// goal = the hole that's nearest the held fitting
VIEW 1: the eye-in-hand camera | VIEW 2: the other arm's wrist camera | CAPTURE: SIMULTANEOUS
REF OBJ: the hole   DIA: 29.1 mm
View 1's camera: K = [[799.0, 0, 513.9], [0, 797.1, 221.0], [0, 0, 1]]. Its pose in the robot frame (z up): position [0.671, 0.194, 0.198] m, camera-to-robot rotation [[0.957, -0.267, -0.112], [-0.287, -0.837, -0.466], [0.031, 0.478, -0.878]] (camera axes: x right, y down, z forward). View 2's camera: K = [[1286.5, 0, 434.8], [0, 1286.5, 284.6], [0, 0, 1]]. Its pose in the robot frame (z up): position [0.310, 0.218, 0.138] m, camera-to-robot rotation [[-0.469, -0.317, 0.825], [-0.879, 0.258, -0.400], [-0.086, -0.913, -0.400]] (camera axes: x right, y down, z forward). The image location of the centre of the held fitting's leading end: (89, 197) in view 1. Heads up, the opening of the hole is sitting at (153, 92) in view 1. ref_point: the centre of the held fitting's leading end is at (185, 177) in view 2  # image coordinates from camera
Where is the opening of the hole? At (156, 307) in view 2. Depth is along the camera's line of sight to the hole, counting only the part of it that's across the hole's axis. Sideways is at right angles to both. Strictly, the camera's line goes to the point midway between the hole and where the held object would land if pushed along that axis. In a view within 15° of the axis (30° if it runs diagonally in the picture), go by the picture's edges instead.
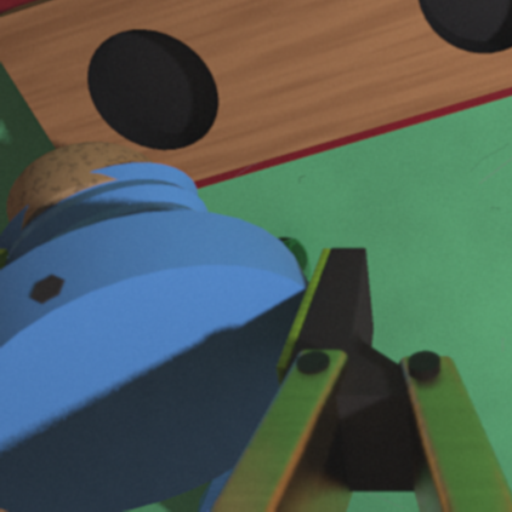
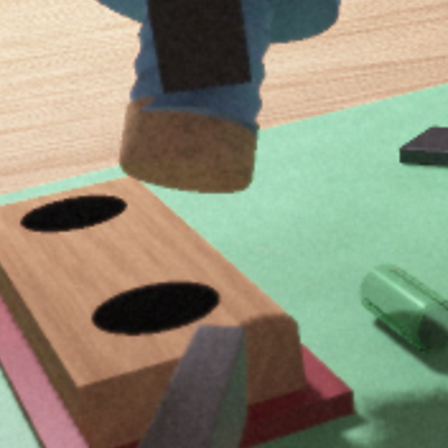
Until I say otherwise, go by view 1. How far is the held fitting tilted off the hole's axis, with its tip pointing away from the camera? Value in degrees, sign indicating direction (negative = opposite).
14

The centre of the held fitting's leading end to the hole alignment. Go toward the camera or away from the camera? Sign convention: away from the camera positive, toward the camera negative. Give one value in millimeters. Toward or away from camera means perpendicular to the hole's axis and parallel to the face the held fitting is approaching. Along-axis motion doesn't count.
-11

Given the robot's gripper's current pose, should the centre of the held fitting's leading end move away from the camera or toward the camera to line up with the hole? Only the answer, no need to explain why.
toward
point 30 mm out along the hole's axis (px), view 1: (97, 143)
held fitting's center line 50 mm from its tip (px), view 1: (156, 380)
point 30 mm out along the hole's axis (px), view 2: (132, 182)
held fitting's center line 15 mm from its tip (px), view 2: (194, 111)
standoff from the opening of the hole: 31 mm
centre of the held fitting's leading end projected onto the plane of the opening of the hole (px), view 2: (207, 306)
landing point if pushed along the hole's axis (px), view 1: (146, 138)

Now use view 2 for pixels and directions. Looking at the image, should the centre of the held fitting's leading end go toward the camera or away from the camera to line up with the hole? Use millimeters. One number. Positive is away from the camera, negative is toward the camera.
5

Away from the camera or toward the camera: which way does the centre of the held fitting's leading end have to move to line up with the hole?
away
